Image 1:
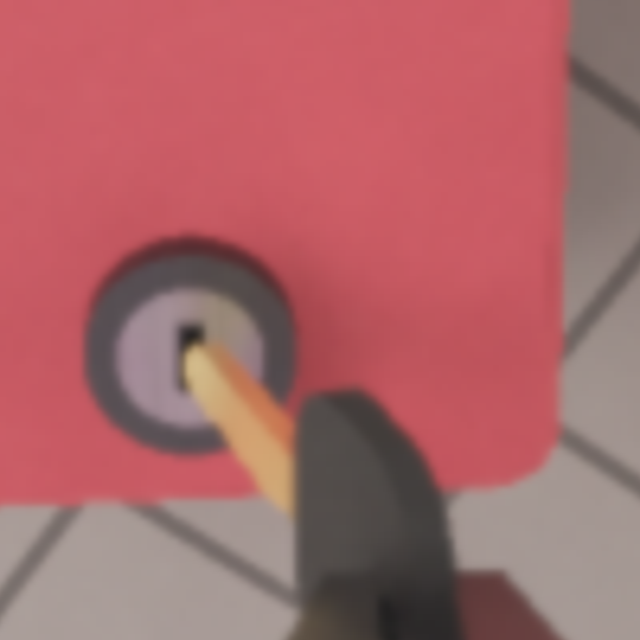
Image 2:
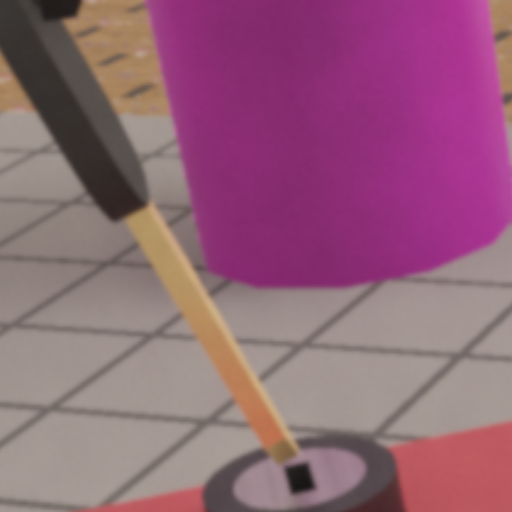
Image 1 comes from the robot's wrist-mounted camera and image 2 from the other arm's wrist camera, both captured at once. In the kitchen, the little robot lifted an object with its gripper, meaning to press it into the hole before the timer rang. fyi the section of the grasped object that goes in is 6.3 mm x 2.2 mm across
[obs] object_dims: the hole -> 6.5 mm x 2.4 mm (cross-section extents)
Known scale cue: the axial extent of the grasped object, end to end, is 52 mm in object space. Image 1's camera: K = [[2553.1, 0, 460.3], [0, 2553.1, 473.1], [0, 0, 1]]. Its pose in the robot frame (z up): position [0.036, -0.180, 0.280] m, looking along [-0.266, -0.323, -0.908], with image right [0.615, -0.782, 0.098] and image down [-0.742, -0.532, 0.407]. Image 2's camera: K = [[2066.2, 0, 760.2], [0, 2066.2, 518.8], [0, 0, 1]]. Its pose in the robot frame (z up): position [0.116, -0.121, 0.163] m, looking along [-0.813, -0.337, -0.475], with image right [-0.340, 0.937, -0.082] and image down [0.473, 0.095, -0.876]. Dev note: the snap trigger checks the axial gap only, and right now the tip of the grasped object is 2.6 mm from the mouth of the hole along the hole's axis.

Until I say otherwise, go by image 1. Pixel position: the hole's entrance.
(190, 358)
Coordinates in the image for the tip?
(198, 365)
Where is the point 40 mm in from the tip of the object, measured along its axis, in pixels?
(371, 574)
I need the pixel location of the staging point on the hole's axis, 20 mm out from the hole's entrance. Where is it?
(191, 453)
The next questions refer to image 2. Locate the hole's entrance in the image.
(299, 478)
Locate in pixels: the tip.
(287, 456)
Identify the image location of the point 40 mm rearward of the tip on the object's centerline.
(55, 72)
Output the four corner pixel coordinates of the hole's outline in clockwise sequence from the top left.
(282, 466), (308, 461), (317, 490), (290, 496)
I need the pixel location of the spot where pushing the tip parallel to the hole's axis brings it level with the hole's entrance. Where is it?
(293, 481)
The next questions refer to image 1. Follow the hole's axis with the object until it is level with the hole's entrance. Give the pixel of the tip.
(198, 353)
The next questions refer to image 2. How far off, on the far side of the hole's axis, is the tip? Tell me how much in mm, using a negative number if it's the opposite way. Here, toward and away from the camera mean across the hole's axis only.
-0.4
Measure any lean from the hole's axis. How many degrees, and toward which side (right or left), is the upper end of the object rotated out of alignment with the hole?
17° to the left
